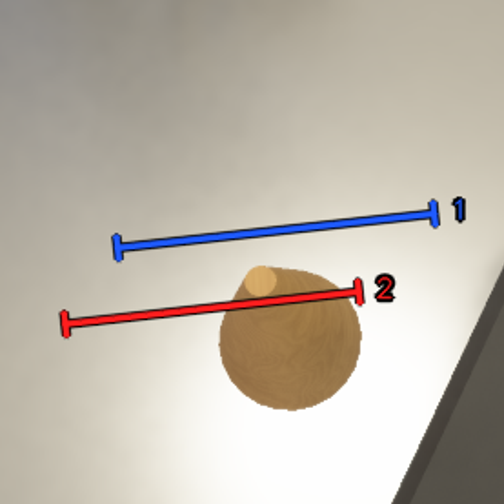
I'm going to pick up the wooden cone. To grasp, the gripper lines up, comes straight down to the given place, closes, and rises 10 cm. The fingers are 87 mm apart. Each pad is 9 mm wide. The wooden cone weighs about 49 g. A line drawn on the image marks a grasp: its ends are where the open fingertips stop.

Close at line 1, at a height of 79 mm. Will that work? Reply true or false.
false
